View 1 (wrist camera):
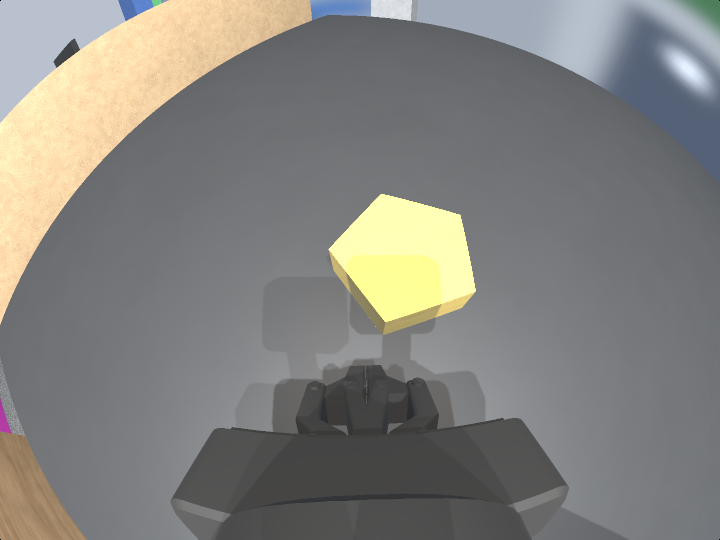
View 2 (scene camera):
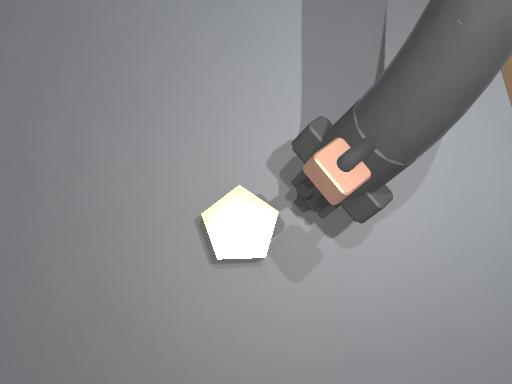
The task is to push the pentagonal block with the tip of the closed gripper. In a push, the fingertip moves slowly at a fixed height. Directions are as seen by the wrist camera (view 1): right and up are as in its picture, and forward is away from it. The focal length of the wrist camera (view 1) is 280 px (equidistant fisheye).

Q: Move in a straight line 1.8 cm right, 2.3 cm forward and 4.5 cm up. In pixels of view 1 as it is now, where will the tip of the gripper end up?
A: (398, 285)

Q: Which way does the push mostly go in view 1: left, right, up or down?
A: up

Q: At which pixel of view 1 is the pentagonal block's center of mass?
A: (405, 260)

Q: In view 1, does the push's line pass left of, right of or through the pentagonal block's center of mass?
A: Through it

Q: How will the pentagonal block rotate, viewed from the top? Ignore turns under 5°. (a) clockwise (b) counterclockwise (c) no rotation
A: c
